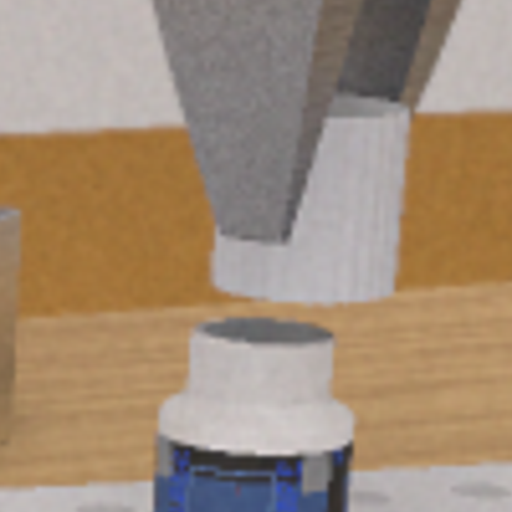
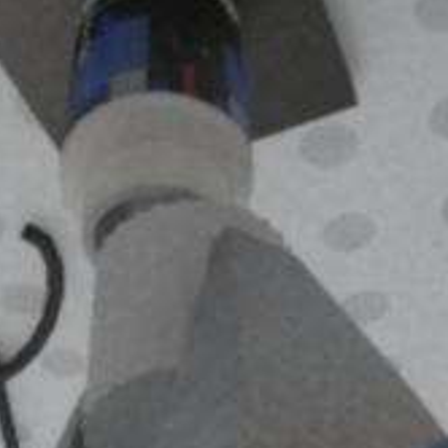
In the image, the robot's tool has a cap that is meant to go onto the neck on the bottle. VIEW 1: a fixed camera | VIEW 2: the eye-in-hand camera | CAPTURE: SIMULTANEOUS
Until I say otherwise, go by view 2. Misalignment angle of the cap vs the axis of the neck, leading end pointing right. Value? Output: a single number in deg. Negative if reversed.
0

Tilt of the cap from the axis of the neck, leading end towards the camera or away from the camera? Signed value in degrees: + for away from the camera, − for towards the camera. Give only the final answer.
0

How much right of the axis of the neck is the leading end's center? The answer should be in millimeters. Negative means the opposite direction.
6.2

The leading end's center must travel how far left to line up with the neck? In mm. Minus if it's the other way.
6.2
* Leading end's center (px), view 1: (302, 286)
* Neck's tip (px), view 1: (263, 331)
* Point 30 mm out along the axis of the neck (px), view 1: (276, 151)
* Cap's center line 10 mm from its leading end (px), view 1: (307, 226)
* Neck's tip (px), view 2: (155, 240)
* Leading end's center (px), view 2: (194, 273)
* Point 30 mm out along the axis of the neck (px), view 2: (152, 391)
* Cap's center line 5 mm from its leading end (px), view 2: (195, 296)
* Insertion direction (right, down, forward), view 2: [0.01, -0.71, 0.71]
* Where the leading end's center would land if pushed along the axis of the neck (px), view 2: (193, 238)
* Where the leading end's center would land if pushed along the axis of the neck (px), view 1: (298, 331)

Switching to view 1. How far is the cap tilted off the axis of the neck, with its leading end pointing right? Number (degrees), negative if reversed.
0

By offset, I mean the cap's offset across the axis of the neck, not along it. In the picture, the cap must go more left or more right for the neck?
More left

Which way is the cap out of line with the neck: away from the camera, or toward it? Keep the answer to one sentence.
It is out of line away from the camera.

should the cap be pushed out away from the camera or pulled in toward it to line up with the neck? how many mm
pulled in toward the camera, 1.4 mm
